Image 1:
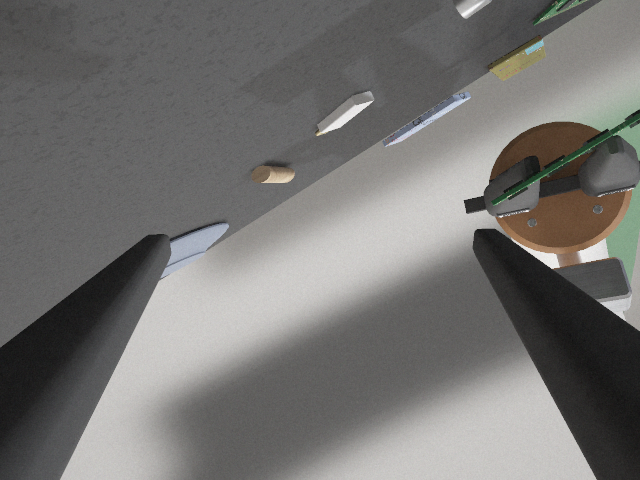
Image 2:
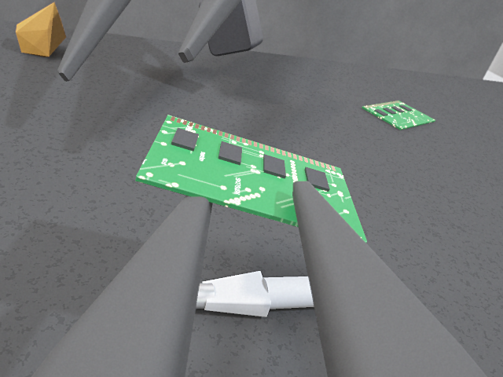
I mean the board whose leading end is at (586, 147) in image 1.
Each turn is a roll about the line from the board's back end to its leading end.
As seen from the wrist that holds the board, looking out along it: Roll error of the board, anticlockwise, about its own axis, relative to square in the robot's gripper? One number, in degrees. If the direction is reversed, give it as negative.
-19
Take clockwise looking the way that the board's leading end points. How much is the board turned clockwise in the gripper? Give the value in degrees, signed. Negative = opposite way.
+19
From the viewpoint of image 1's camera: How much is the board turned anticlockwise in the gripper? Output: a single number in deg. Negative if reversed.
+19
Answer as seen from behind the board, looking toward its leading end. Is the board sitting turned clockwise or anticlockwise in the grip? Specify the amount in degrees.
19° clockwise
